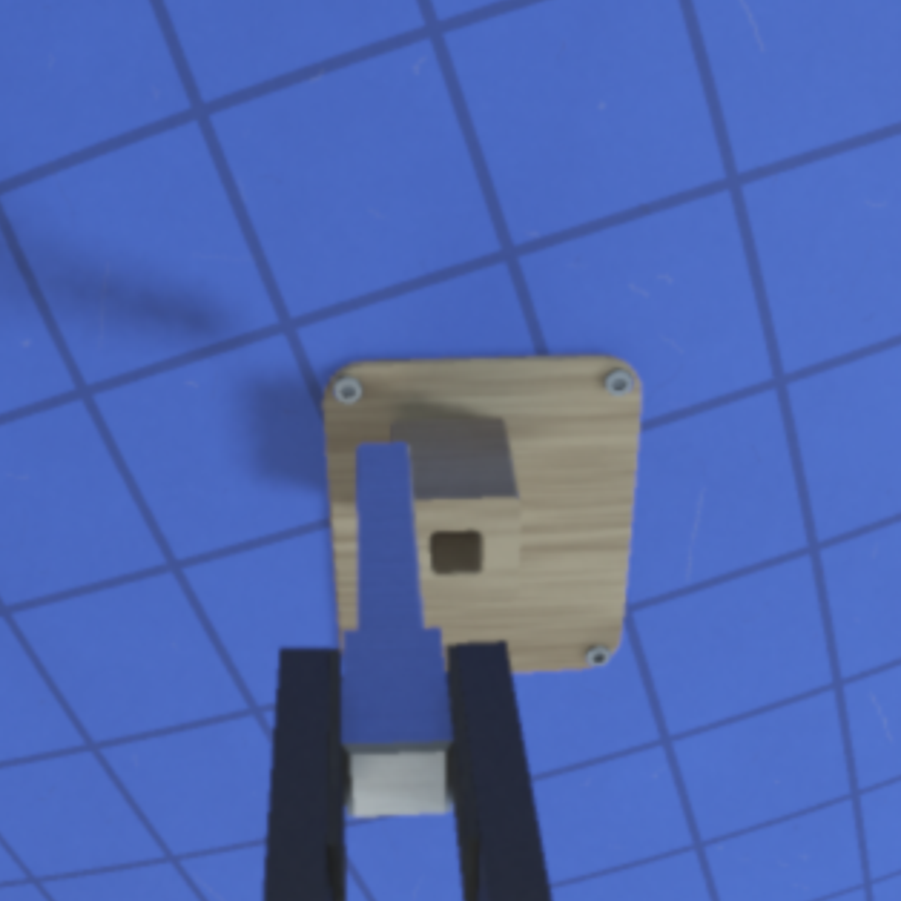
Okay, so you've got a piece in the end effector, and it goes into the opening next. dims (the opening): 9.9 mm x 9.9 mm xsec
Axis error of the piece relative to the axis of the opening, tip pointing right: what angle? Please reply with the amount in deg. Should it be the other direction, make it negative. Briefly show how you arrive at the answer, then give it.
Tip at (383, 464)
50 mm back along its center line: (391, 646)
If it were straight, that would be at (380, 644)
The difference has a component of 10.7 px right
At about 7.17 px/mm, that's 10.7 / 7.17 = 1.5 mm
Its back end leans asin(1.5 / 50) = 2° that way, so its tip points left
So: -2

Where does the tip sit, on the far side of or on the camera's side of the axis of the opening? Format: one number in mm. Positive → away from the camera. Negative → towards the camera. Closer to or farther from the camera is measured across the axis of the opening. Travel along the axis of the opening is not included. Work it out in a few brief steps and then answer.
Tip at (383, 464), opening at (455, 553)
Gap along the axis ≈ 3.8 mm
Pushed straight in, it lands at (383, 453)
Its miss has a component of 102.5 px towards the camera
Scale that way ≈ 4.56 px/mm
Offset = 102.5 / 4.56 = 22.5 mm
So: -22.5
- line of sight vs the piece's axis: 31°
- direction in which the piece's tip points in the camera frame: [-0.07, -0.38, 0.92]
